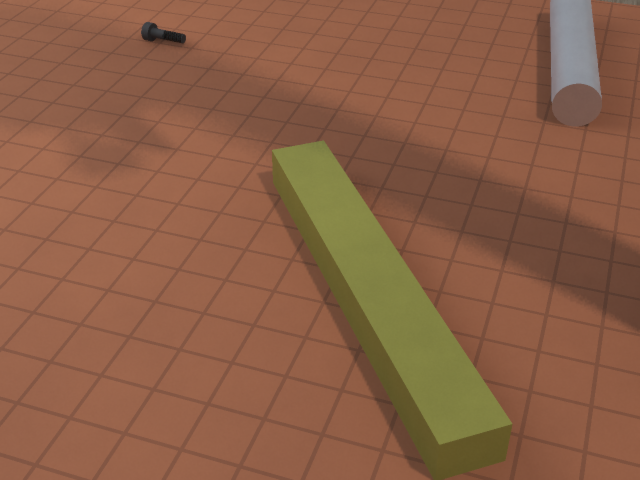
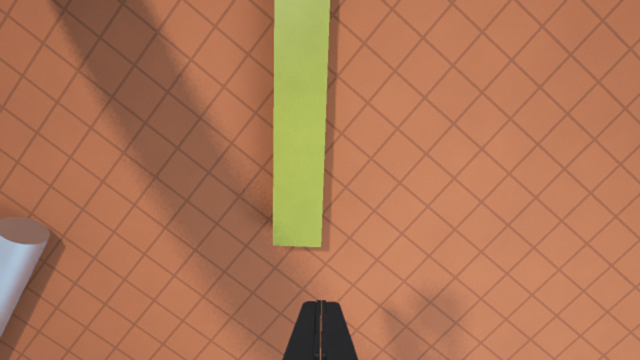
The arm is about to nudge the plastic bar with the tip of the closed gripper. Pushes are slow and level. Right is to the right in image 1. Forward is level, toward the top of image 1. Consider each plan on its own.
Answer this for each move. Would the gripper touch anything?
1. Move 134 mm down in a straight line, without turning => No.
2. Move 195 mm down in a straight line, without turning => Yes.
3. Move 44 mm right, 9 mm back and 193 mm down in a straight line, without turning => Yes.
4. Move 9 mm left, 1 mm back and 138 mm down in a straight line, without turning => No.
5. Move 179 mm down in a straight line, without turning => Yes.
